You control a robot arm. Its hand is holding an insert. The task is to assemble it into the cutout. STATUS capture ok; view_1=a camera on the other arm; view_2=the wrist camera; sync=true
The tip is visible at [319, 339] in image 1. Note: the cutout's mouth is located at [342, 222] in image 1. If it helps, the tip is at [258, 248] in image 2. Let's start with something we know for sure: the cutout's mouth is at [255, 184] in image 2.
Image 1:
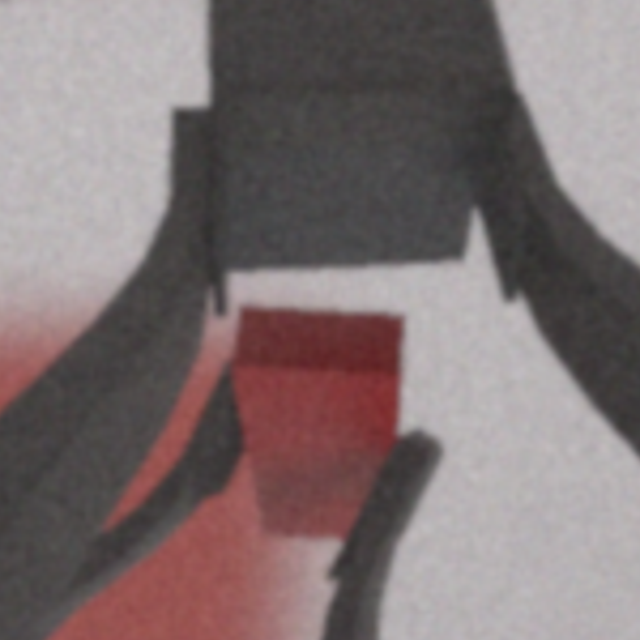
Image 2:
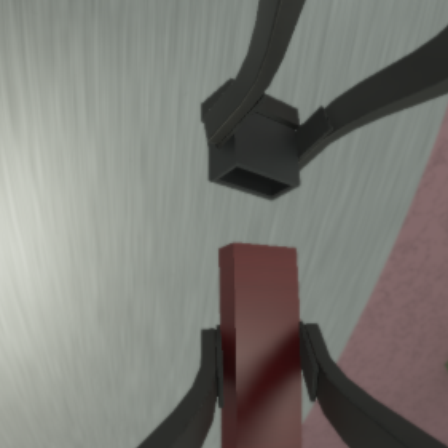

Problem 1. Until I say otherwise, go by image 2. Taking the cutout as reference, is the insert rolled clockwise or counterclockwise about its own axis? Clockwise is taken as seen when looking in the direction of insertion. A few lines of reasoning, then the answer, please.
Across its tip, its midline runs from [225, 245] to [287, 250]
Matched to the cutout, that would run from [228, 244] to [284, 251]
So it's rolled about 9° counterclockwise
Final answer: counterclockwise
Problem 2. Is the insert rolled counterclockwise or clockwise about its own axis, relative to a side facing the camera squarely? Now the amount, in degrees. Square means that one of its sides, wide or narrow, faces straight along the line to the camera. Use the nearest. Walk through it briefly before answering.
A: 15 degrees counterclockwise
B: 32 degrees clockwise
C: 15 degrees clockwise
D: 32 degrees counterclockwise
Across its tip, its midline runs from [225, 245] to [287, 250]
Square to the camera, that would run from [221, 249] to [294, 246]
So it's rolled about 32° clockwise
Final answer: B
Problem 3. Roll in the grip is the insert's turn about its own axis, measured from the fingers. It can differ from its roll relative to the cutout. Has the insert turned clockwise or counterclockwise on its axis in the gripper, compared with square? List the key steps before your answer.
Across its tip, its midline runs from [225, 245] to [287, 250]
Square in the fingers, that would run from [221, 249] to [294, 247]
So it's rolled about 27° clockwise
Final answer: clockwise
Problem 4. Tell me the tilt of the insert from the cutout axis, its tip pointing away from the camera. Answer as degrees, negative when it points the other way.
-7
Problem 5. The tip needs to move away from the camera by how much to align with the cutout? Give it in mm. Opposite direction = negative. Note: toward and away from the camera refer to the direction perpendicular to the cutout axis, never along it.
+2.5
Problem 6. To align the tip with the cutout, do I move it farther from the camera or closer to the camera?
farther
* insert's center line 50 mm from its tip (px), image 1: [328, 484]
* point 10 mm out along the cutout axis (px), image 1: [338, 274]
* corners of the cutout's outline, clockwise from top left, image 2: [217, 181], [237, 168], [291, 187], [271, 198]
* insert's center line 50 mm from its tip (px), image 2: [261, 427]
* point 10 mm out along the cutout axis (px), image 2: [257, 214]
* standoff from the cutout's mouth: 21.4 mm
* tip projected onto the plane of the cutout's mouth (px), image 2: [254, 180]
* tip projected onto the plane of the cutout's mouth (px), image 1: [326, 234]
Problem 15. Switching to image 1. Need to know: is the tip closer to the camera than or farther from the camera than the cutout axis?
closer
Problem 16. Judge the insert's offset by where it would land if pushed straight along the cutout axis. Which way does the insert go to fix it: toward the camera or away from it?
Away from the camera, 1.9 mm.
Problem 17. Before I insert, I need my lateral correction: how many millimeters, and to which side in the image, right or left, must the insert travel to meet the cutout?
1.6 mm, right
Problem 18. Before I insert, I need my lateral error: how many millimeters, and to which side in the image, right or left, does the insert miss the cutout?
1.6 mm, left
